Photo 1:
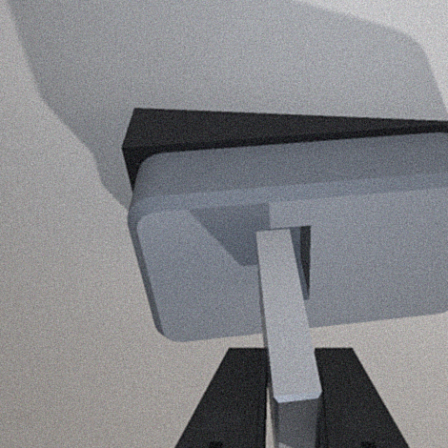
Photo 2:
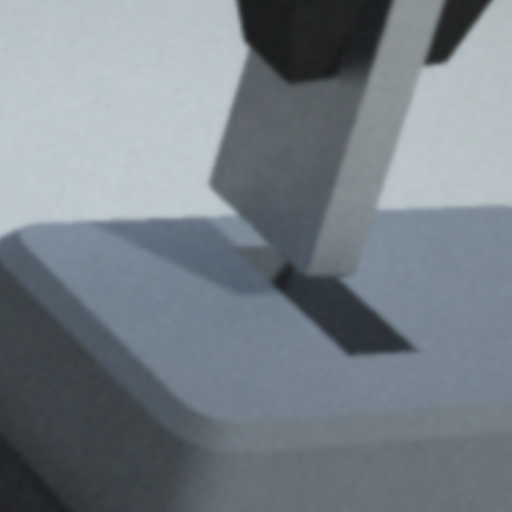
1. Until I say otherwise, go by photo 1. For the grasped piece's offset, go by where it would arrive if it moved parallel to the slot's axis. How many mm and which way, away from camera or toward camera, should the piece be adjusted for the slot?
4.9 mm away from the camera.

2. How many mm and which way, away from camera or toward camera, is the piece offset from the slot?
4.9 mm toward the camera.

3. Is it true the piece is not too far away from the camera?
Yes

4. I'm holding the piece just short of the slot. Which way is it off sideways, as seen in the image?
Left.

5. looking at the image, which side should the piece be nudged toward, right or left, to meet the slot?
right

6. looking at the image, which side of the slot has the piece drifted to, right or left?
left
